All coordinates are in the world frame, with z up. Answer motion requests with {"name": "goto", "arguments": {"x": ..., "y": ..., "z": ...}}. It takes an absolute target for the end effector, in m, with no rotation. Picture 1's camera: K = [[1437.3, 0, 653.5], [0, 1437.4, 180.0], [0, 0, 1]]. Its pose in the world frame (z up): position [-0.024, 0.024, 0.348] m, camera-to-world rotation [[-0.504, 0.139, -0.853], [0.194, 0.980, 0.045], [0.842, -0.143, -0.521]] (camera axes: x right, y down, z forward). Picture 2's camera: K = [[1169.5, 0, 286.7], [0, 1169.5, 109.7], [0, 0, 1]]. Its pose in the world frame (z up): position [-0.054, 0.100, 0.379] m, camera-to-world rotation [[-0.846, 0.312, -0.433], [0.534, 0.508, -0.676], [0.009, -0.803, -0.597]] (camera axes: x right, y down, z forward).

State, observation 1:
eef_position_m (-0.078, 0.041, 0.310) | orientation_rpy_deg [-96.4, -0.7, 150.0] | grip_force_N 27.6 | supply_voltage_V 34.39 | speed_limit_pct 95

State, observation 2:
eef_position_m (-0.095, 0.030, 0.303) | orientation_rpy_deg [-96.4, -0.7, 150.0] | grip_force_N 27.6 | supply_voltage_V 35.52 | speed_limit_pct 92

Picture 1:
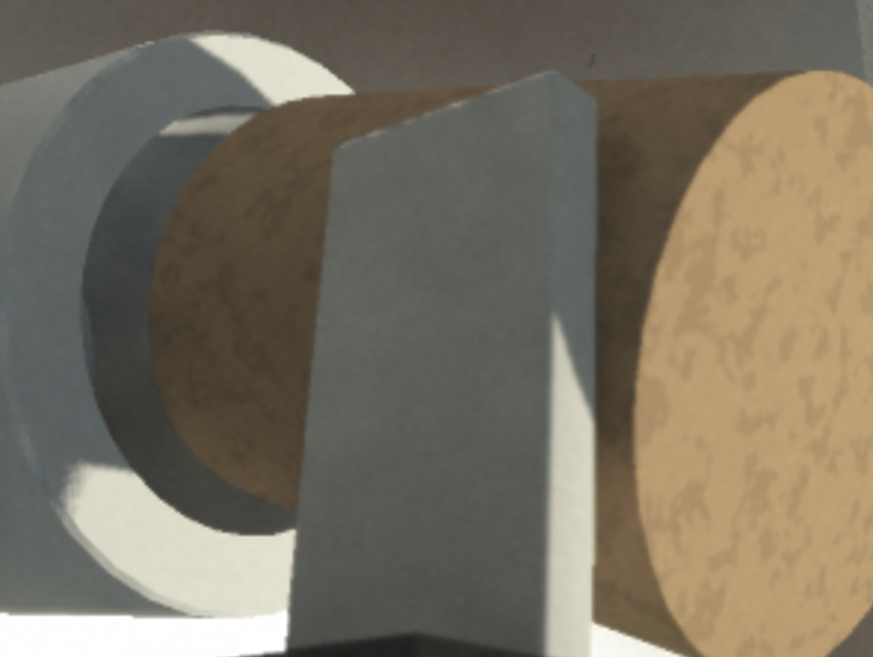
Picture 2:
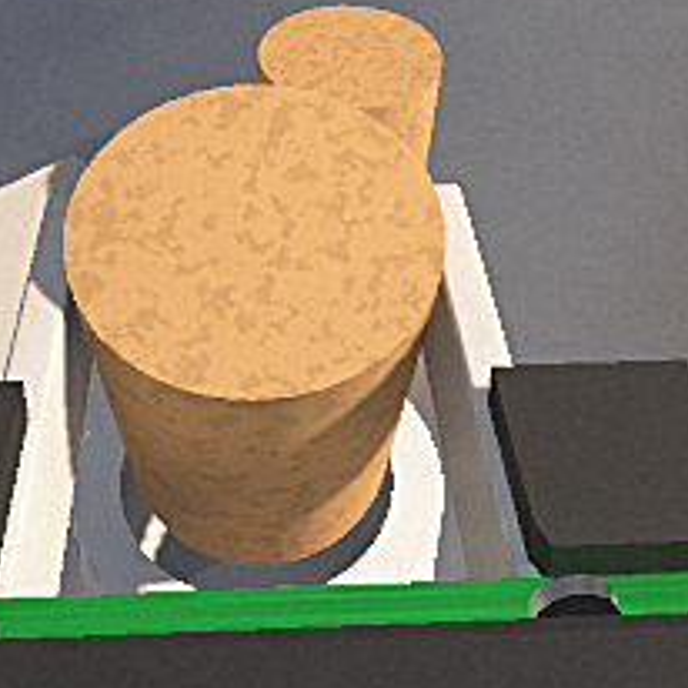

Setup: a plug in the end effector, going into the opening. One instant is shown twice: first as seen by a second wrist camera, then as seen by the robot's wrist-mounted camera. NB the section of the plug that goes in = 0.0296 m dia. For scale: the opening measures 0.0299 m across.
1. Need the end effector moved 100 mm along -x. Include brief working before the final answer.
Now at (-0.095, 0.030, 0.303)
Move by (-0.100, 0.000, 0.000)
x: -0.095 - 0.100 = -0.195
y: 0.030 + 0.000 = 0.030
z: 0.303 + 0.000 = 0.303
Final answer: {"name": "goto", "arguments": {"x": -0.195, "y": 0.030, "z": 0.303}}
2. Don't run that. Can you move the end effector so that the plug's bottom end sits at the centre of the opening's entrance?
{"name": "goto", "arguments": {"x": -0.094, "y": 0.031, "z": 0.298}}
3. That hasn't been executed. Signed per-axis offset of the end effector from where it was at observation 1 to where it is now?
(-0.017, -0.011, -0.007)
